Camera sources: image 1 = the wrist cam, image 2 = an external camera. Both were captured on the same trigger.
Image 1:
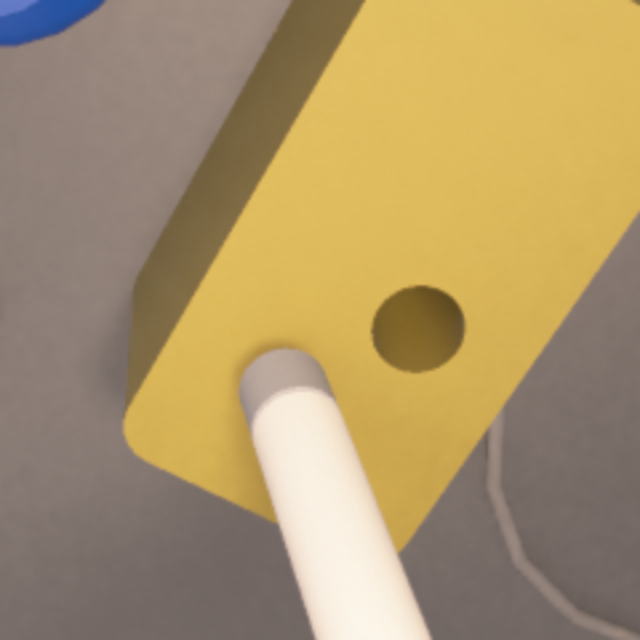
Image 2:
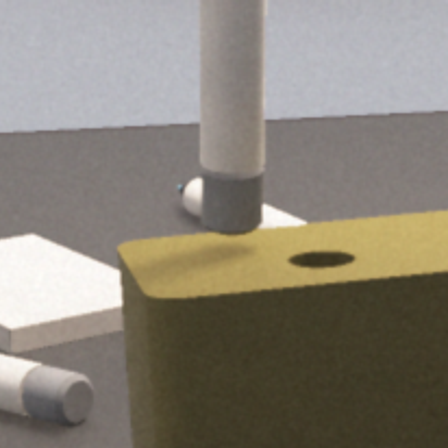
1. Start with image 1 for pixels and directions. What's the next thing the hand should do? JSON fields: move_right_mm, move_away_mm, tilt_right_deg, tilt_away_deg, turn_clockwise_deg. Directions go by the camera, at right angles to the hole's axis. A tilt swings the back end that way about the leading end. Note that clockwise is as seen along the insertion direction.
{"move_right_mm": 15.2, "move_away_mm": -1.8, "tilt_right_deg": -7, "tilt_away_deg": -5, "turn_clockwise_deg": 0}
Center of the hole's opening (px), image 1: (418, 329)
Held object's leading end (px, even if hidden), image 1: (281, 383)
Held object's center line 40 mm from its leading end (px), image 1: (360, 605)
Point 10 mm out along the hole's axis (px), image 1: (428, 371)
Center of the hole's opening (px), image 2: (321, 259)
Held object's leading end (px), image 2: (232, 226)
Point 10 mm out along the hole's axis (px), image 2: (319, 191)
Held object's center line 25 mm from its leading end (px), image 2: (232, 60)
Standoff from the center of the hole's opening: 3.6 mm
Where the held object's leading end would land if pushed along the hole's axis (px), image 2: (233, 249)
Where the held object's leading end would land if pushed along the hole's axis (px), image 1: (280, 368)

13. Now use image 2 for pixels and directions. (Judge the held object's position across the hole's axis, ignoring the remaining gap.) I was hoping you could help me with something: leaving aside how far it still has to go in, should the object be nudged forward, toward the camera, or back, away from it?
forward
